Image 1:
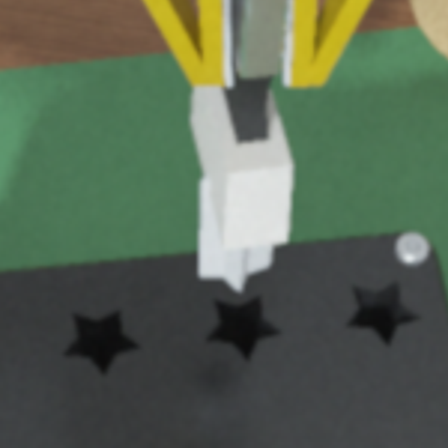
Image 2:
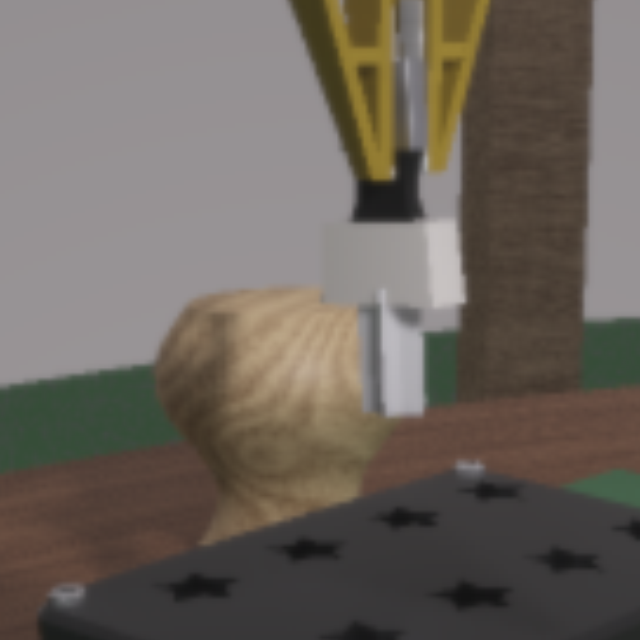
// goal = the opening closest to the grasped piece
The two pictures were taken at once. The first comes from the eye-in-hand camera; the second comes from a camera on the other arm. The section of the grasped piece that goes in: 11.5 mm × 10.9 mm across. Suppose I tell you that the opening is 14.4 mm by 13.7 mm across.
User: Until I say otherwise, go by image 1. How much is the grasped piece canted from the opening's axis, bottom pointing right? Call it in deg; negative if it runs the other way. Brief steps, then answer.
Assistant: Bottom at (232,262)
30 mm back along its center line: (241,127)
If it were straight, that would be at (243,138)
The difference has a component of 2.6 px left
At about 7.27 px/mm, that's 2.6 / 7.27 = 0.4 mm
Its upper end leans asin(0.4 / 30) = 1° that way, so its bottom points right
=> 1
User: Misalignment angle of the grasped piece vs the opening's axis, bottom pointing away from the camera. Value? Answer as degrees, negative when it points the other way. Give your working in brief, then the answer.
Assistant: If it were straight, the grasped piece would be seen about 34° from end-on
It's seen about 37° from end-on
Its upper end leans 37 - 34 = 3° away from the camera, so its bottom points toward the camera
=> -3
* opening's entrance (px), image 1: (242,325)
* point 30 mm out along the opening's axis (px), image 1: (253,226)
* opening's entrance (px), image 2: (406,518)
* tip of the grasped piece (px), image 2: (397,411)
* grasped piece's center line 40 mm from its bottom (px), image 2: (386,186)
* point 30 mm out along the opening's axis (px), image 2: (408,356)
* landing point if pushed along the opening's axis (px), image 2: (396,521)
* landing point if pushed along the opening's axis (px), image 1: (226,326)
